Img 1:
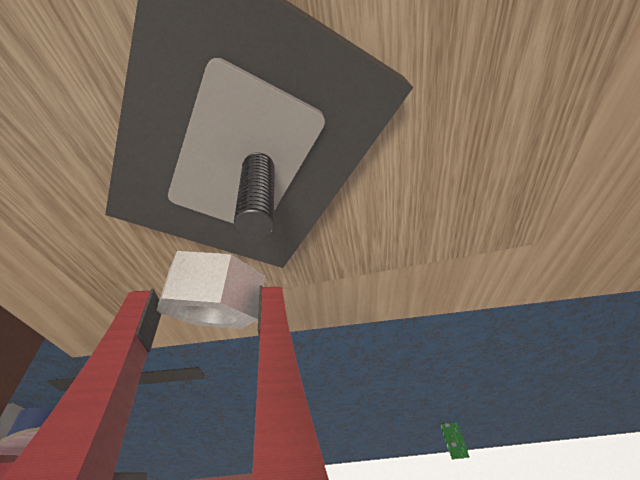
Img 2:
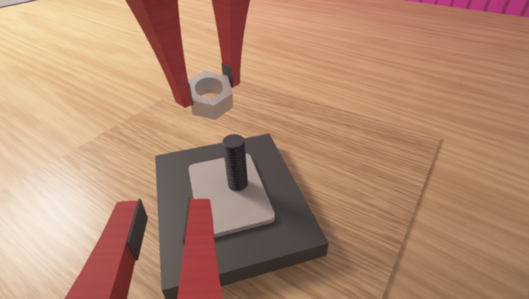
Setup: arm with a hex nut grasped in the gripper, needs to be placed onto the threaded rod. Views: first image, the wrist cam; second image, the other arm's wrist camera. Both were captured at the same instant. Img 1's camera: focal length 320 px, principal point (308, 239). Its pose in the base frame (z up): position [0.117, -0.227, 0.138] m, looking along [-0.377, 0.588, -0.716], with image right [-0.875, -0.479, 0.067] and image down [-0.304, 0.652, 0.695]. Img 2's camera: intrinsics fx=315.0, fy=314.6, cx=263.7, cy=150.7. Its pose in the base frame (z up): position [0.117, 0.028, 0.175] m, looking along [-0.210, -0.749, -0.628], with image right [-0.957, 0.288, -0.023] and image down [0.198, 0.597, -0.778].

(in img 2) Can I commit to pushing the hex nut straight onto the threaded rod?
No. Tilt the hex nut's rear end 2 deg left and 18 deg away from the camera, pivoting on its leading end. Move the hex nut 11.8 mm right and 2.3 mm towards the camera. Then guide it straight on.
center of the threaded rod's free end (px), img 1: (253, 225)
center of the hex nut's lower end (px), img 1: (217, 271)
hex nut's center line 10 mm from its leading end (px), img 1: (209, 303)
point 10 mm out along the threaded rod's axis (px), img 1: (252, 244)
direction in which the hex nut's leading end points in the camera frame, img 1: [0.08, -0.87, 0.49]
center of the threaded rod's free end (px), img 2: (233, 140)
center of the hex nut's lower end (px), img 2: (210, 102)
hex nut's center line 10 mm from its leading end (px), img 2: (209, 91)
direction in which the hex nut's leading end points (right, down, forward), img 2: [-0.07, 0.55, 0.83]
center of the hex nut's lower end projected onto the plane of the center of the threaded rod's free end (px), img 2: (216, 140)
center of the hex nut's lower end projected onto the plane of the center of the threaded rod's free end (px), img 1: (228, 209)
